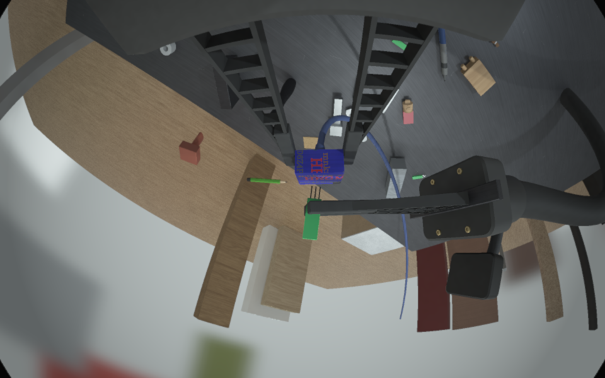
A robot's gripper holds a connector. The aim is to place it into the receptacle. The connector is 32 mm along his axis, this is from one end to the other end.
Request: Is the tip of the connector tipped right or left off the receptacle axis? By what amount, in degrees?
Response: Right, 7 degrees
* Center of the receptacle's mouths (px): (320, 177)
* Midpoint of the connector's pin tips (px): (316, 186)
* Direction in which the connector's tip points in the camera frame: [0.13, -0.97, 0.20]
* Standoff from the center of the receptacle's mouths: 6.1 mm
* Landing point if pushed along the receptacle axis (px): (316, 176)
